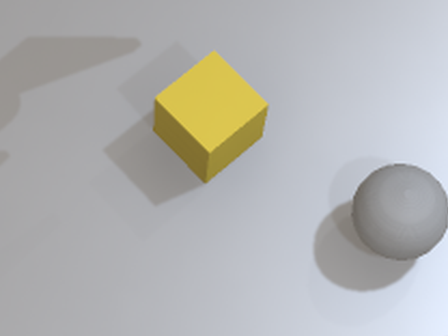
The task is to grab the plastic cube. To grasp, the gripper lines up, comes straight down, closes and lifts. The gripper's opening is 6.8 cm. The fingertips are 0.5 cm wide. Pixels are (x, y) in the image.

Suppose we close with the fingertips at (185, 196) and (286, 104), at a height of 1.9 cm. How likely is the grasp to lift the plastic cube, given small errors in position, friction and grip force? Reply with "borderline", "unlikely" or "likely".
borderline
